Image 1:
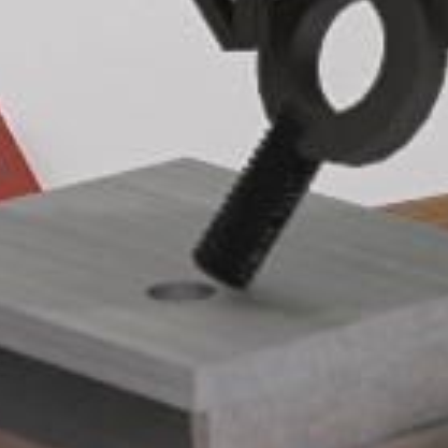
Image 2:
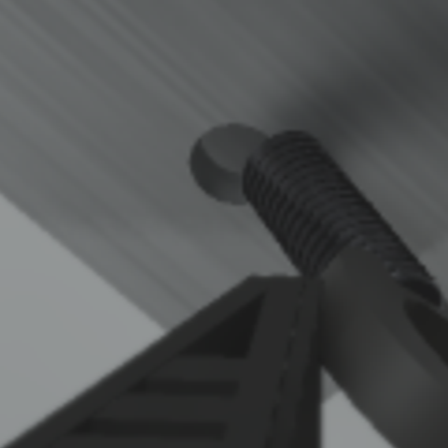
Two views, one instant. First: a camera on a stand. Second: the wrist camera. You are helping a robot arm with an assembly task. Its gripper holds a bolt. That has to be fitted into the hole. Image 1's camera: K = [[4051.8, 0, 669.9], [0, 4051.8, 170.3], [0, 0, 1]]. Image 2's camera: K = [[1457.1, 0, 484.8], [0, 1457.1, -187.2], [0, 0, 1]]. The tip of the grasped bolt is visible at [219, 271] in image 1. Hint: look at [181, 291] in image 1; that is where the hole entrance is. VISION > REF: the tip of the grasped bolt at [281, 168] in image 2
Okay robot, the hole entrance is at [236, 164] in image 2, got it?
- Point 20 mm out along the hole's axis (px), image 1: [175, 124]
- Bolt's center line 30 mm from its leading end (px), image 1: [349, 58]
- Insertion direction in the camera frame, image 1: [0.00, 0.96, 0.26]
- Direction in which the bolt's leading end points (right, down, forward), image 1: [-0.52, 0.82, 0.24]
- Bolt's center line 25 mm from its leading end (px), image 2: [419, 346]
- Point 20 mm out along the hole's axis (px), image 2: [191, 312]
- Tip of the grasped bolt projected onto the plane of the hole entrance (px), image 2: [284, 155]
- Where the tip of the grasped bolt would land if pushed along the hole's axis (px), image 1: [219, 288]
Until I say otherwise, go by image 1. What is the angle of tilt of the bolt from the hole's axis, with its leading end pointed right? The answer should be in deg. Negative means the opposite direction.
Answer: -31
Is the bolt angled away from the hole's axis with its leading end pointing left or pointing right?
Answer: Left
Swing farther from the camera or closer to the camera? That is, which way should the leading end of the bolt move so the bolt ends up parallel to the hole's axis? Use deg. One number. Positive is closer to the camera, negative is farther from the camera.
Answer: 6
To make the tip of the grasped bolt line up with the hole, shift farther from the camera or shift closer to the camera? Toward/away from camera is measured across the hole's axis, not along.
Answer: Closer
